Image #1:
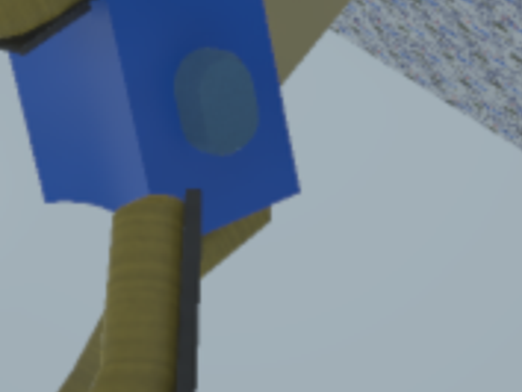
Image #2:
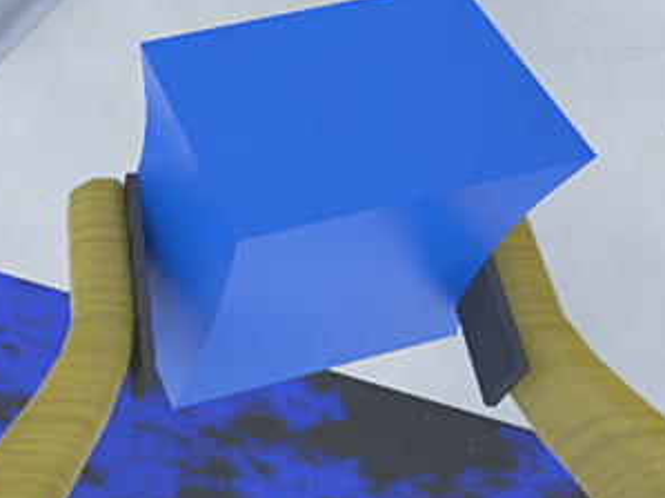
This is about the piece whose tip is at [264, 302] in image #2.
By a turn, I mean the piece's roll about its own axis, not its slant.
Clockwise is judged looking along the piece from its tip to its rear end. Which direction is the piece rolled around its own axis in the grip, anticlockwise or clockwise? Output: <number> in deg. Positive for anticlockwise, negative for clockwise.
-16
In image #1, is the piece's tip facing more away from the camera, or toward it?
toward
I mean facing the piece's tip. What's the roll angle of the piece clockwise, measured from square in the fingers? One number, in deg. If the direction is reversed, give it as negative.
+16
